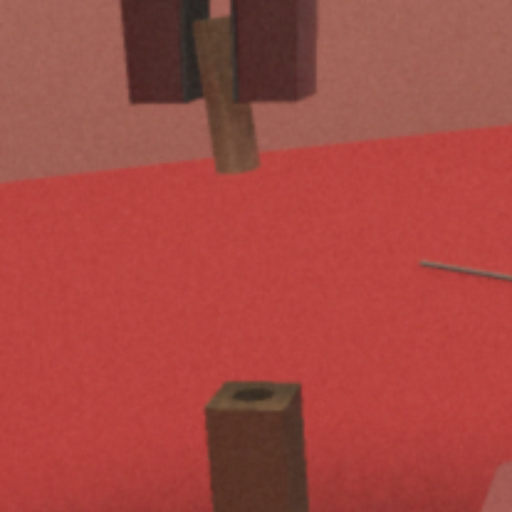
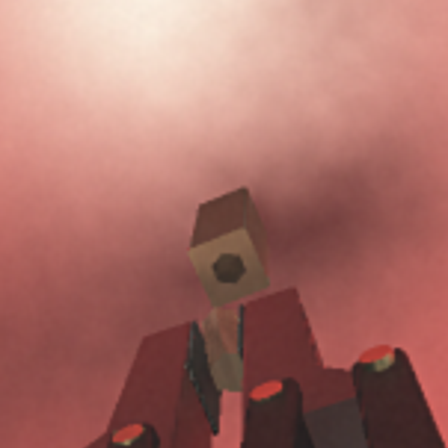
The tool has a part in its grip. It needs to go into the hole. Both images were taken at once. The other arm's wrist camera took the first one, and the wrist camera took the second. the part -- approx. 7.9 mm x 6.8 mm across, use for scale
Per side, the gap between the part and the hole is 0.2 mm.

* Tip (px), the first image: (238, 170)
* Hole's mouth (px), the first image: (253, 395)
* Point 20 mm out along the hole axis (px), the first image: (246, 285)
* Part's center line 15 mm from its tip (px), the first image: (225, 83)
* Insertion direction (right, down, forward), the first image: [0.01, 0.98, 0.21]
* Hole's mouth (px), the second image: (229, 268)
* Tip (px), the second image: (221, 325)
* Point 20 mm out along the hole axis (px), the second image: (226, 296)
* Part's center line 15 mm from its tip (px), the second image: (227, 351)
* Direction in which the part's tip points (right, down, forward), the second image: [-0.02, -0.15, 0.99]
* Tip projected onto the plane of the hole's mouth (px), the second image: (227, 264)
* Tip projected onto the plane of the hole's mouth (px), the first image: (252, 396)
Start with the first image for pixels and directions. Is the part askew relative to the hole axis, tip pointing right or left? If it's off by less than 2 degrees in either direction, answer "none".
Right
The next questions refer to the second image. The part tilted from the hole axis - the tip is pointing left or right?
Left
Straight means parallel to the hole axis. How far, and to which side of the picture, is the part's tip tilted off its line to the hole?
6° to the left
